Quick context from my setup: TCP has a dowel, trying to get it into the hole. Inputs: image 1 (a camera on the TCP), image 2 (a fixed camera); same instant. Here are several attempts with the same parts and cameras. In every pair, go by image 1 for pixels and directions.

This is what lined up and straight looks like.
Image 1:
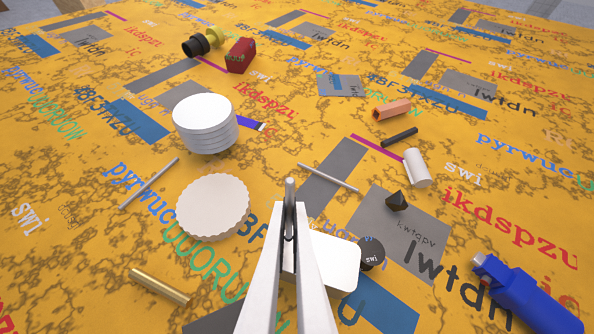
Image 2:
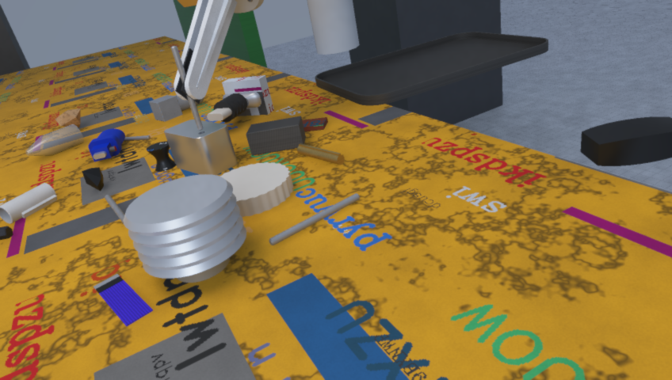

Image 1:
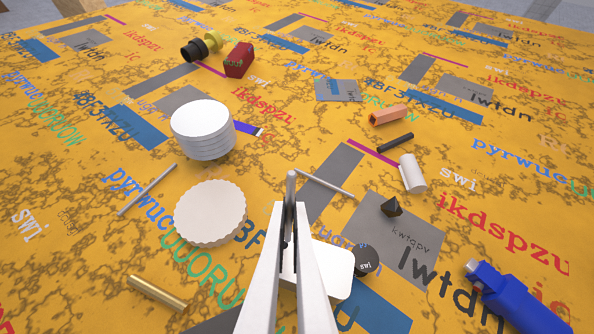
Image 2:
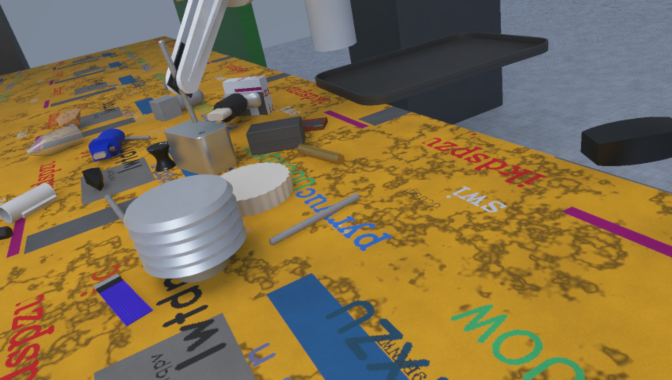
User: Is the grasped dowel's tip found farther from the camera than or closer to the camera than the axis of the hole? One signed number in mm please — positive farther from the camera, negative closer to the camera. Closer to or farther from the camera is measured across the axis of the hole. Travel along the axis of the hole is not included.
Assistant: +0.3
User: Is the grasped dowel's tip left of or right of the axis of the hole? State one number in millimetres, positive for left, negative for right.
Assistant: -2.6
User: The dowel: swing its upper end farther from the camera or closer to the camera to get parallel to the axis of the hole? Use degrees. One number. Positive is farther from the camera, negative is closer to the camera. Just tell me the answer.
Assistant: -6
